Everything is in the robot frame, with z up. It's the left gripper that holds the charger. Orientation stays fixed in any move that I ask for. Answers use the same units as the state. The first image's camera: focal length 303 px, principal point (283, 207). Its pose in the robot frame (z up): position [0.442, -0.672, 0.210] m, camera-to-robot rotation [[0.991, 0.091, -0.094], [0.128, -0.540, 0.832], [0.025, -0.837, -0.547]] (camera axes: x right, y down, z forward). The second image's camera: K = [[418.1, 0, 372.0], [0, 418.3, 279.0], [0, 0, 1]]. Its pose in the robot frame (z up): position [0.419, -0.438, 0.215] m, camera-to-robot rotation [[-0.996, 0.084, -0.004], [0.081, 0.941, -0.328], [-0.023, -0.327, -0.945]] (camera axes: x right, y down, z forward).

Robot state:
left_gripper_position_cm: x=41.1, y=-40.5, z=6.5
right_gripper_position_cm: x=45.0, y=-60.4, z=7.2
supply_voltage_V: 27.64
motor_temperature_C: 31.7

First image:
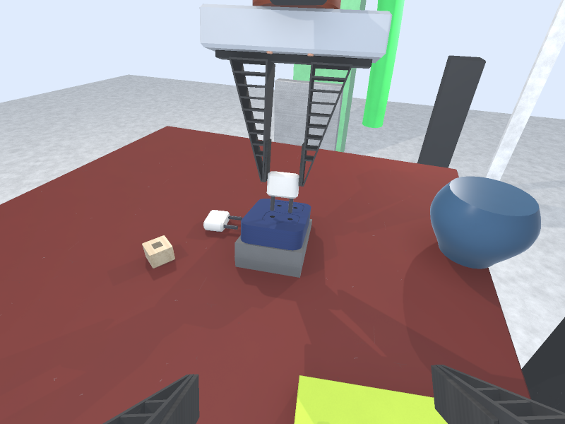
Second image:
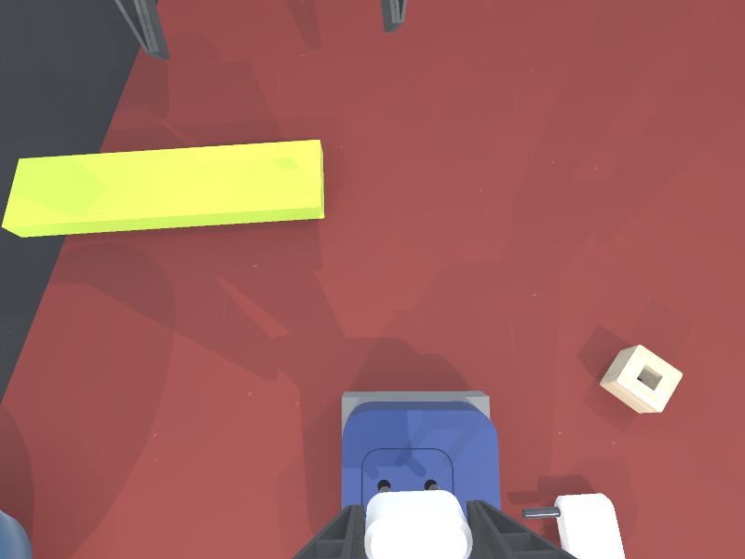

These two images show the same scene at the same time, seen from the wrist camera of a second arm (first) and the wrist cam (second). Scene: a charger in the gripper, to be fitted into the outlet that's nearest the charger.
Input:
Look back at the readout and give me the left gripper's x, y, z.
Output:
x=41.1, y=-40.5, z=6.5
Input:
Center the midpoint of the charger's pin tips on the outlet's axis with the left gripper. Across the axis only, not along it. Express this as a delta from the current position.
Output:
x=0.1, y=0.1, z=0.0
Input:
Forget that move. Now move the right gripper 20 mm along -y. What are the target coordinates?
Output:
x=45.0, y=-62.4, z=7.2
